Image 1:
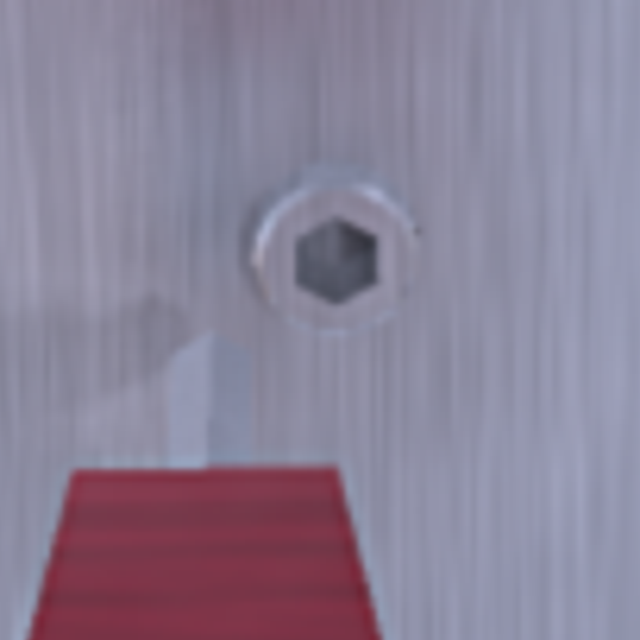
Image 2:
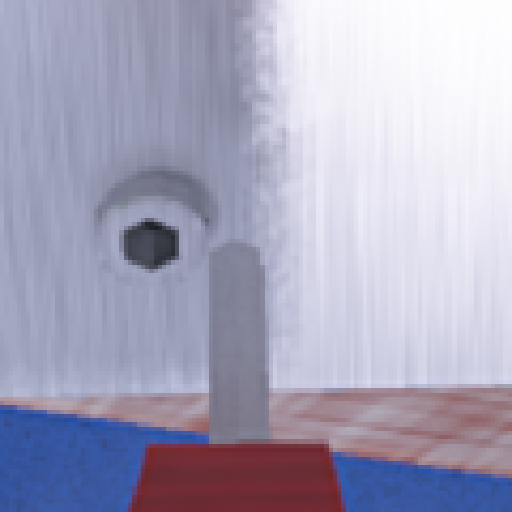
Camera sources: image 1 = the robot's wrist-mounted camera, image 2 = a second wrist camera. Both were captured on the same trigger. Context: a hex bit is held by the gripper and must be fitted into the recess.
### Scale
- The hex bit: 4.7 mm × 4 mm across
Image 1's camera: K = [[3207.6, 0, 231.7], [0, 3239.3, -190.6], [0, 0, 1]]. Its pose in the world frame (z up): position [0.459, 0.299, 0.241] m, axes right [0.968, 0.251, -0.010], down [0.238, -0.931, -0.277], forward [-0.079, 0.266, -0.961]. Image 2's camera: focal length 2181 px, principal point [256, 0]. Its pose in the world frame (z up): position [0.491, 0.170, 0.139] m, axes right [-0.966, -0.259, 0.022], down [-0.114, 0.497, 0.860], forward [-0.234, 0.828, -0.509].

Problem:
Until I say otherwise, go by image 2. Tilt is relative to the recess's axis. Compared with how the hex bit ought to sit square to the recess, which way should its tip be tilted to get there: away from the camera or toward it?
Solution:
Away from the camera
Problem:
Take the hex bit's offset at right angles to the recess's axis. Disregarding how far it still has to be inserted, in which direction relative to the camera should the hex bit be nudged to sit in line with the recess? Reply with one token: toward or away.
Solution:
away
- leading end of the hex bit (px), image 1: [213, 372]
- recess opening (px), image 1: [337, 261]
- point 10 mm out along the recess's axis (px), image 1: [343, 336]
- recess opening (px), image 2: [151, 245]
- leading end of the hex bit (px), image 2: [236, 261]
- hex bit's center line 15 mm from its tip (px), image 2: [239, 398]
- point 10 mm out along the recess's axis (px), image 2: [147, 323]
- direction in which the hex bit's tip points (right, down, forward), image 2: [-0.02, -0.53, 0.85]
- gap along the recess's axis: 6.8 mm
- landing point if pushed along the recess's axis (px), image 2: [235, 209]
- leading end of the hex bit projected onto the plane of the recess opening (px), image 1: [213, 319]
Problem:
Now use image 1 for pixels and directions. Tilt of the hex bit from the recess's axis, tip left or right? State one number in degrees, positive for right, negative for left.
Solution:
0
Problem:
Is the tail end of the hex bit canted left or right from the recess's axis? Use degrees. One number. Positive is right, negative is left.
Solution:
0
